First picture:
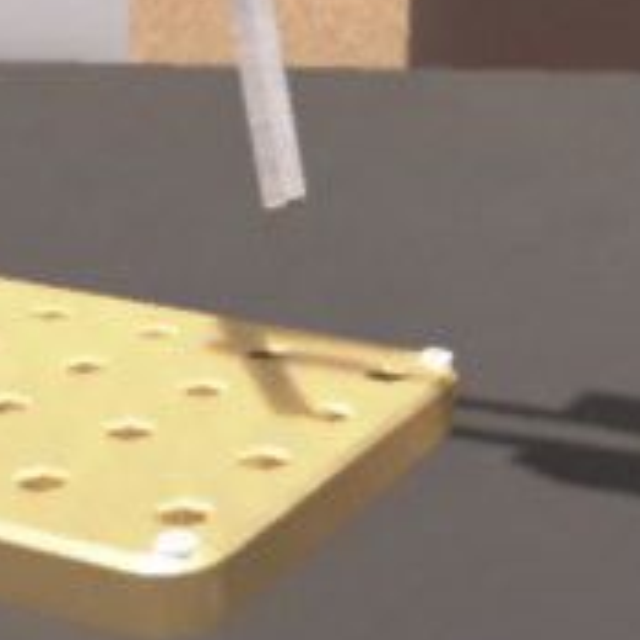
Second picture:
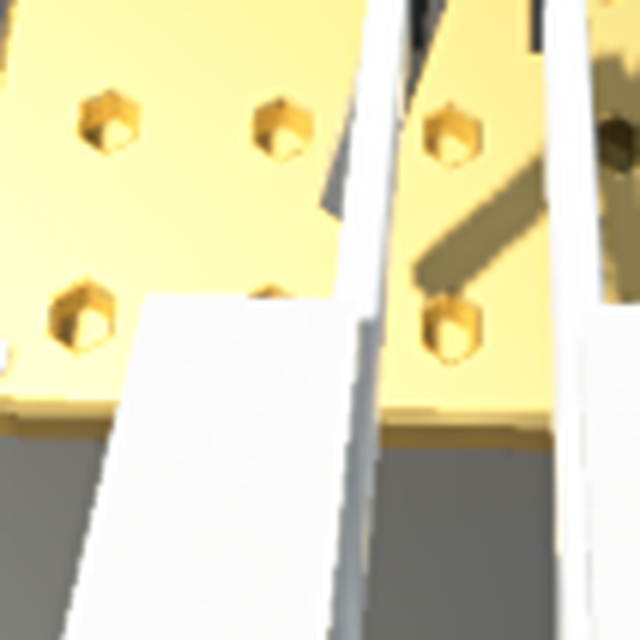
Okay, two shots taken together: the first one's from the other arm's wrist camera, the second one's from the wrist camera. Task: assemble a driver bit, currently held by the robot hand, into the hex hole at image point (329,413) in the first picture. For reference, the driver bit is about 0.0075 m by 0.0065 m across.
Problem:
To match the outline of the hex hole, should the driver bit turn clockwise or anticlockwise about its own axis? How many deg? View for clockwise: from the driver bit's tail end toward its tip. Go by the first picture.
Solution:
Anticlockwise, 1°

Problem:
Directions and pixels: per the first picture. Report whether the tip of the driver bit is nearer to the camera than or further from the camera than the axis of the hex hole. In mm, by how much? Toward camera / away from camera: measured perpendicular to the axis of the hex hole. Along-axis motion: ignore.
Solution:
Nearer, 15 mm

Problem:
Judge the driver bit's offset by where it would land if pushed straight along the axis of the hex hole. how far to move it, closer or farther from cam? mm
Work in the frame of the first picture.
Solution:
farther, 15 mm

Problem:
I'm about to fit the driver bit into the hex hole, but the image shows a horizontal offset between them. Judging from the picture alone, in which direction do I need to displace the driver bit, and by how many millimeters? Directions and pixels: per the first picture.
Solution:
Right, 8 mm.

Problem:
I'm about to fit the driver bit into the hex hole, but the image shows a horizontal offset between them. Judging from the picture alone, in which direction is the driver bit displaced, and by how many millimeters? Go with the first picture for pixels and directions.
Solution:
Left, 8 mm.

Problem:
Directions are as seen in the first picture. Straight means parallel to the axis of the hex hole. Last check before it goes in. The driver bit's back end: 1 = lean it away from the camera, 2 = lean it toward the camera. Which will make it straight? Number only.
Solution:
2

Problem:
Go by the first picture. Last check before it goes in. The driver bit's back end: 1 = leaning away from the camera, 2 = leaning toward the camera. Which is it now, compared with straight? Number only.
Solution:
1
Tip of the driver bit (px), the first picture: (285, 204)
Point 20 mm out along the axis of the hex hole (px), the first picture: (332, 299)
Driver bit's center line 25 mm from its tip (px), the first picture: (256, 42)
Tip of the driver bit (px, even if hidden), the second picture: (344, 199)
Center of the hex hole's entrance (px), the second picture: (451, 326)
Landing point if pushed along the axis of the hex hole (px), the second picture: (318, 320)
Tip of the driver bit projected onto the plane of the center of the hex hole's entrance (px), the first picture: (280, 445)
